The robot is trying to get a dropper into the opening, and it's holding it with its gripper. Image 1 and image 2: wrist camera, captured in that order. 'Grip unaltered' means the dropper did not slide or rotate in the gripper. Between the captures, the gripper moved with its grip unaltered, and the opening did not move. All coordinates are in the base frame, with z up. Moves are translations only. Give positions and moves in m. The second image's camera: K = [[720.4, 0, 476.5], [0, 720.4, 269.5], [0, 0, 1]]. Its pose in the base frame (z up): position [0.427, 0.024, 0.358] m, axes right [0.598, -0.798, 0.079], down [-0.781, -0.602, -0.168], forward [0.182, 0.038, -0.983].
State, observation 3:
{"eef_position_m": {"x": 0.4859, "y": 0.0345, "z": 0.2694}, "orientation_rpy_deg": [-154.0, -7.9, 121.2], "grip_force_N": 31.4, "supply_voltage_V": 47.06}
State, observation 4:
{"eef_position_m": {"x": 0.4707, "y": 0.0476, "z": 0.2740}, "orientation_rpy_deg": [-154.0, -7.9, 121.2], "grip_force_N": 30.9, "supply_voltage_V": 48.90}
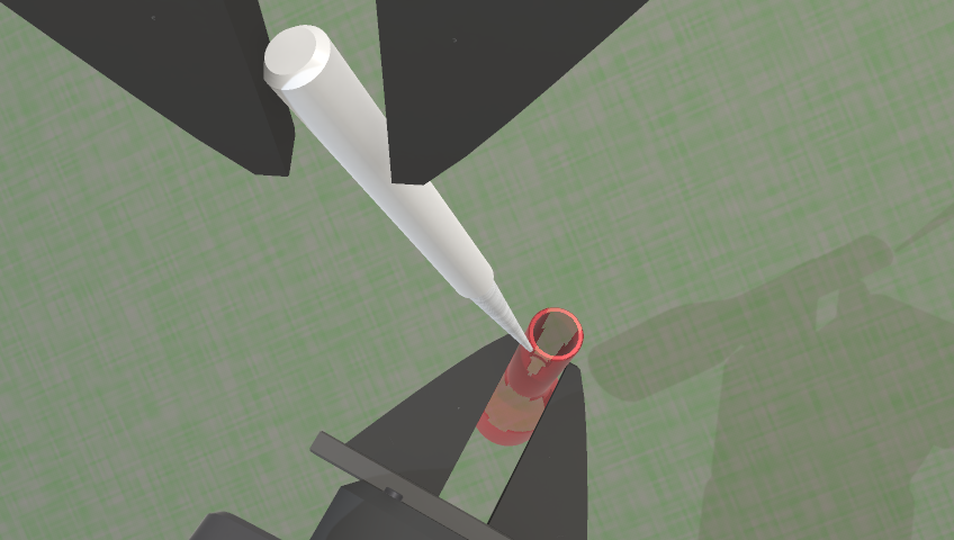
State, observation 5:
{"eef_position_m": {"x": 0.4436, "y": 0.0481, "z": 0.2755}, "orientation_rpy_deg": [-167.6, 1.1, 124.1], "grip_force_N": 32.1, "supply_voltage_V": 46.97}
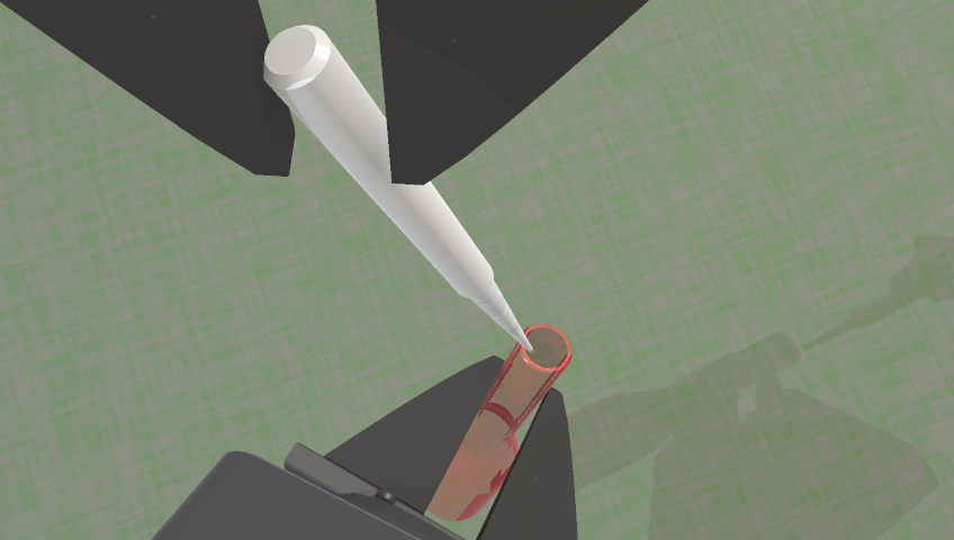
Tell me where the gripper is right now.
{"x": 0.4436, "y": 0.0481, "z": 0.2755}
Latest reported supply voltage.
46.97 V
